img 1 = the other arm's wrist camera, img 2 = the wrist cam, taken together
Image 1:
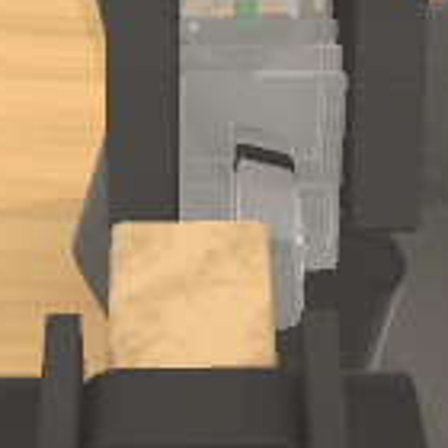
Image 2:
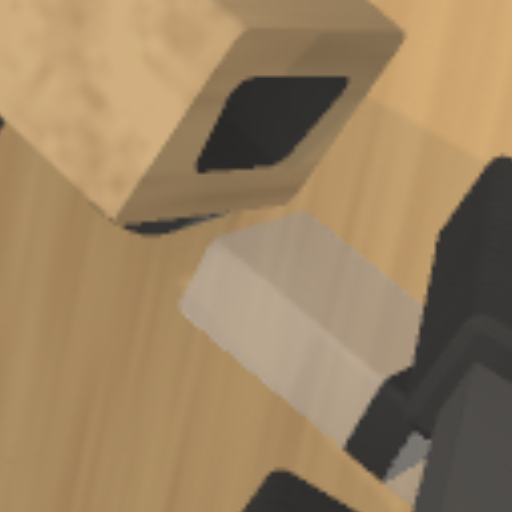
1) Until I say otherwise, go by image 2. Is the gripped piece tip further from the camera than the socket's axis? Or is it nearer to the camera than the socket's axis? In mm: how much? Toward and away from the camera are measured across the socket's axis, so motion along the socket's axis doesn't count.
2.3 mm further

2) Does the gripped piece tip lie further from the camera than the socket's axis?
Yes

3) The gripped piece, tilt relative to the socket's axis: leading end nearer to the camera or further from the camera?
Nearer

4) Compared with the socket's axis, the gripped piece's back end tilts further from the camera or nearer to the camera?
Further

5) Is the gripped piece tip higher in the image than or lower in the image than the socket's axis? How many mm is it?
5.8 mm lower

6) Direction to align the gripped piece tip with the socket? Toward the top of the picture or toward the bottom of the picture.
Up

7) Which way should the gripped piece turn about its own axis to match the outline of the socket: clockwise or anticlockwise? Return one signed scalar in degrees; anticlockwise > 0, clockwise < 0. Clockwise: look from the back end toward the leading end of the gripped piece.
-1

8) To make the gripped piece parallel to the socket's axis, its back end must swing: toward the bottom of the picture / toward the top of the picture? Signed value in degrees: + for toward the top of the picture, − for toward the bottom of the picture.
-3
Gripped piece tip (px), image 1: (272, 285)
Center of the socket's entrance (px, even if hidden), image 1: (190, 309)
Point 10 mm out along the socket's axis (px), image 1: (189, 228)
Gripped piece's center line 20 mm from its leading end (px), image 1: (257, 151)
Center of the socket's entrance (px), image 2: (268, 123)
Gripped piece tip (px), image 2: (237, 260)
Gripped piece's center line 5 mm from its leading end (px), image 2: (315, 325)
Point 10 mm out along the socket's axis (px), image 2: (419, 258)
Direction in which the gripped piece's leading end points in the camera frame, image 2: [-0.77, -0.61, 0.18]
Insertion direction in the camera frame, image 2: [-0.73, -0.63, 0.25]
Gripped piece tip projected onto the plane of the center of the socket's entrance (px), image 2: (198, 224)
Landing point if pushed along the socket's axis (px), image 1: (273, 308)
